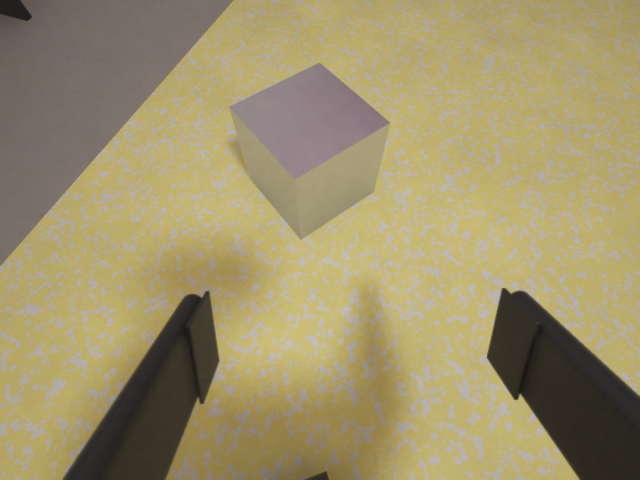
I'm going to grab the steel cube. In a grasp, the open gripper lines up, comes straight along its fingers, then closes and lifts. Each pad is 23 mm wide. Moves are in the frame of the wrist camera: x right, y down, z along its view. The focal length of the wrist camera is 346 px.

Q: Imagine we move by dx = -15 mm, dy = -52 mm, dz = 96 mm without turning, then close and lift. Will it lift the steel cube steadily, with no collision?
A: No.
